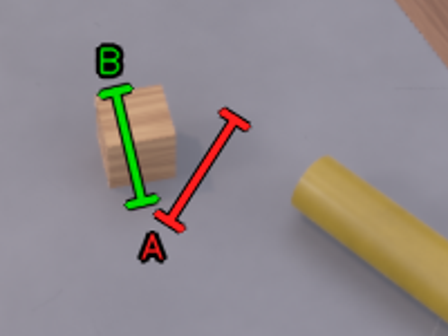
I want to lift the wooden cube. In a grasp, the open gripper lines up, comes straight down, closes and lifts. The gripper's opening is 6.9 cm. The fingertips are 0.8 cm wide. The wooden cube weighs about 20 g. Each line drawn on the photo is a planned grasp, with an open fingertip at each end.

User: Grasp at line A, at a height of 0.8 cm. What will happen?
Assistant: The fingers miss it, and close on air.
